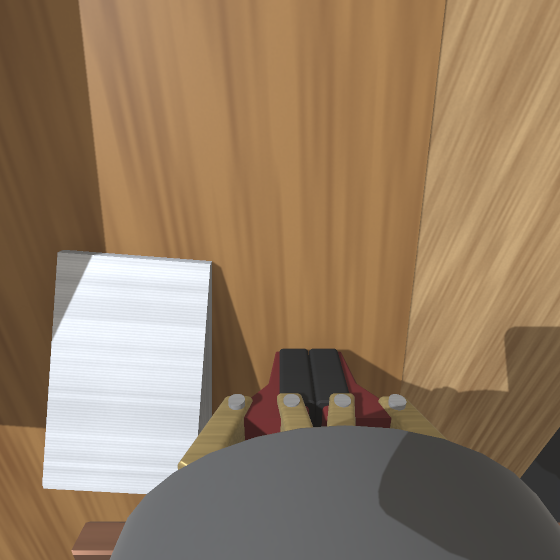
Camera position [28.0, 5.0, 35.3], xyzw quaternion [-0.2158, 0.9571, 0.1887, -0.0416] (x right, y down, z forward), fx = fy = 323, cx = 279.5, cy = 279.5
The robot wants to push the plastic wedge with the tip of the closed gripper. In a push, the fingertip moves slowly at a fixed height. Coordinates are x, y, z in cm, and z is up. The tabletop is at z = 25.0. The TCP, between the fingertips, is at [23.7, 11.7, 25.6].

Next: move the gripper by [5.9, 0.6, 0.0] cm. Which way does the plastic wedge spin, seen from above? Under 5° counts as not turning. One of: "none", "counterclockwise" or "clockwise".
counterclockwise

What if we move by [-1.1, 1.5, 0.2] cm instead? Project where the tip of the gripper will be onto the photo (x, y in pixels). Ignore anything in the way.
[314, 418]
